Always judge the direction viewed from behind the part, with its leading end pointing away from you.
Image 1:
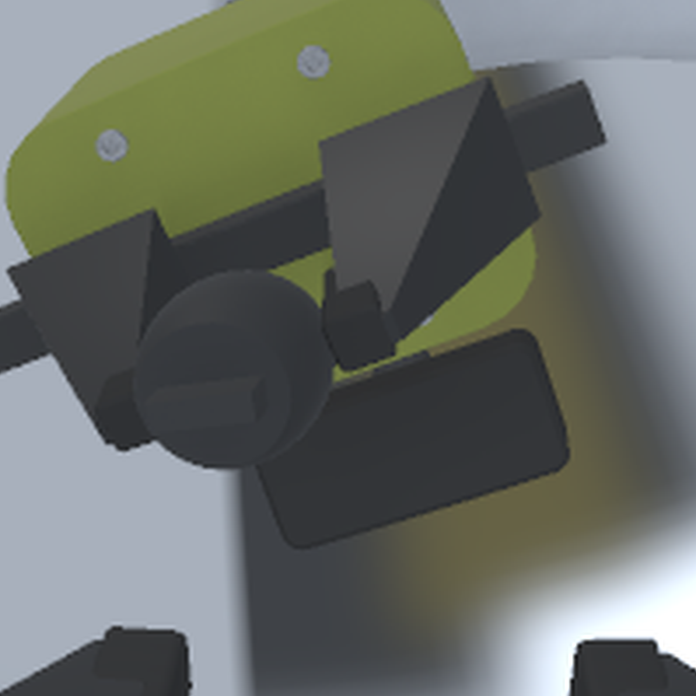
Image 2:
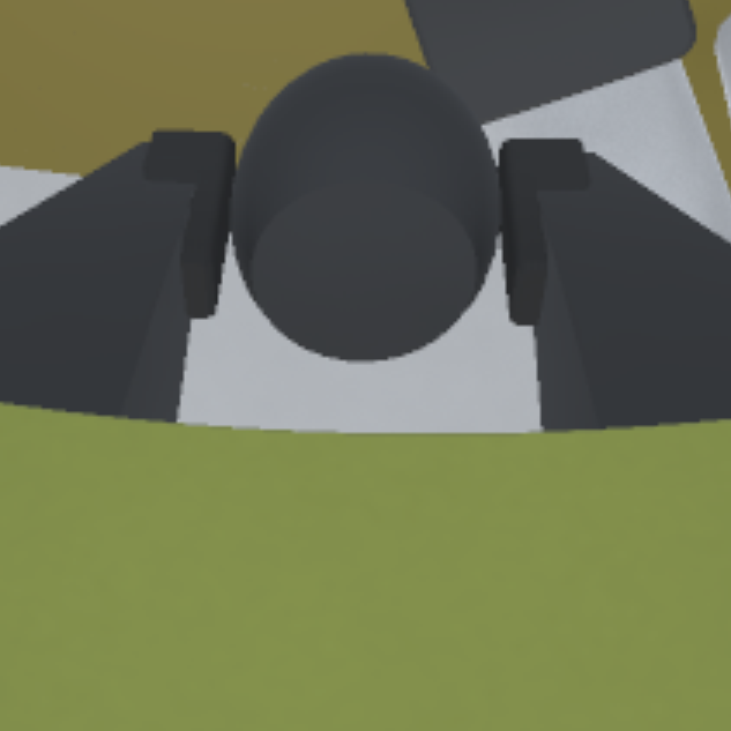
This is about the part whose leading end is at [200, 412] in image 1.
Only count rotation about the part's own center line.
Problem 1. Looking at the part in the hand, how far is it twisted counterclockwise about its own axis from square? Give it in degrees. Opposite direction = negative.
12

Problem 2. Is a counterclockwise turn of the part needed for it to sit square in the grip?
no
